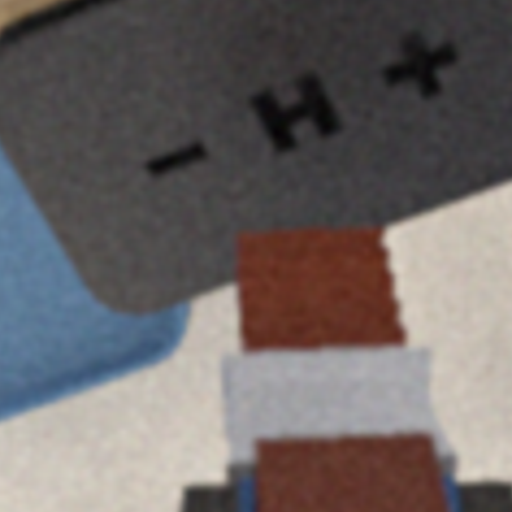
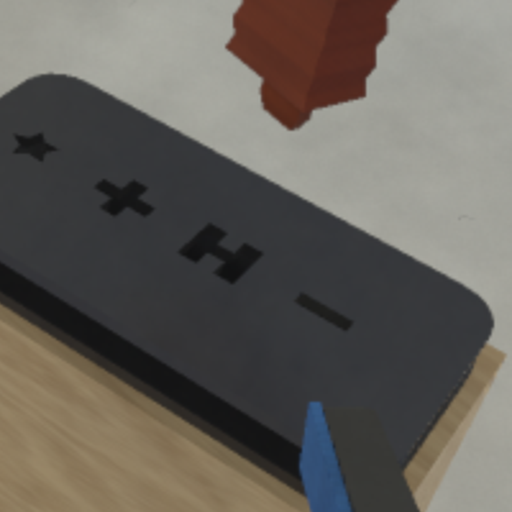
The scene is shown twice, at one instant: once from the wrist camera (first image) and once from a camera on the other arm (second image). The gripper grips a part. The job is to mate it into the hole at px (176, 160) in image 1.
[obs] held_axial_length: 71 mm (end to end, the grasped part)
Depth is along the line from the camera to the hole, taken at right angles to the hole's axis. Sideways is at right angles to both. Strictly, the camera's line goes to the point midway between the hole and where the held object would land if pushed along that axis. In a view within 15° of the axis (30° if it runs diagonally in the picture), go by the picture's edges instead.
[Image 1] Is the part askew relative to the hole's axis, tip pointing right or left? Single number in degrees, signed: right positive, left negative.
-3

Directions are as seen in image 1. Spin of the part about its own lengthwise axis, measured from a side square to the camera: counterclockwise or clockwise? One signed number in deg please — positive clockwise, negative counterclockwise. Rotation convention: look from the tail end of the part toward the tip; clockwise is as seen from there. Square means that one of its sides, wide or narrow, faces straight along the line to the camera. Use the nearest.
7

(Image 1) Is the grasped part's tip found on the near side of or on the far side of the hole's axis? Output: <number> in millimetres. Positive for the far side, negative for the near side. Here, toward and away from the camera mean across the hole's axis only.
-4

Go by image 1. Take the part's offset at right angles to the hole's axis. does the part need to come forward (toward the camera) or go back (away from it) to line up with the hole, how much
back, 4 mm

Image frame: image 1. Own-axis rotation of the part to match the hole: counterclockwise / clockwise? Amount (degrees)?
23° counterclockwise

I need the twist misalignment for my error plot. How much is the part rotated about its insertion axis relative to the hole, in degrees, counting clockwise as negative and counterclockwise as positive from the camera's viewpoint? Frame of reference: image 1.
-23°

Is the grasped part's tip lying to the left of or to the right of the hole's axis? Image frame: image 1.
right

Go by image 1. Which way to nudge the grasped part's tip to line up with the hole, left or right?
left
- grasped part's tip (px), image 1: (305, 234)
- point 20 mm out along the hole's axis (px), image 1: (169, 231)
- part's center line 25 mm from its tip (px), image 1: (320, 347)
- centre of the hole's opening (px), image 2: (323, 311)
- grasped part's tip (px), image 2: (280, 118)
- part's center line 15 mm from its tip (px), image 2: (305, 34)
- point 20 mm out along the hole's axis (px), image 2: (361, 217)
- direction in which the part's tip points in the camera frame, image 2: [-0.13, 0.79, 0.60]
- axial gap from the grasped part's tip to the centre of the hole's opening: 26 mm
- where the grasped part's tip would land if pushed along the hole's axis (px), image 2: (238, 243)
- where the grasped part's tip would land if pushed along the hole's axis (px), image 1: (300, 139)
